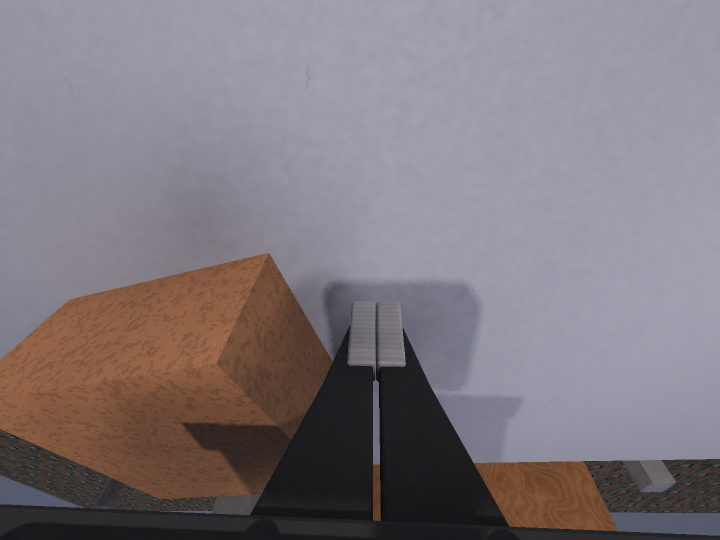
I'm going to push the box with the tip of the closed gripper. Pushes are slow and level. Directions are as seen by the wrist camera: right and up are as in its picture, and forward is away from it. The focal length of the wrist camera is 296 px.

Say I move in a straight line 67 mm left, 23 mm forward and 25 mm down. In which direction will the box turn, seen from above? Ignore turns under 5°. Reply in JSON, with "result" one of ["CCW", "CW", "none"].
{"result": "CCW"}
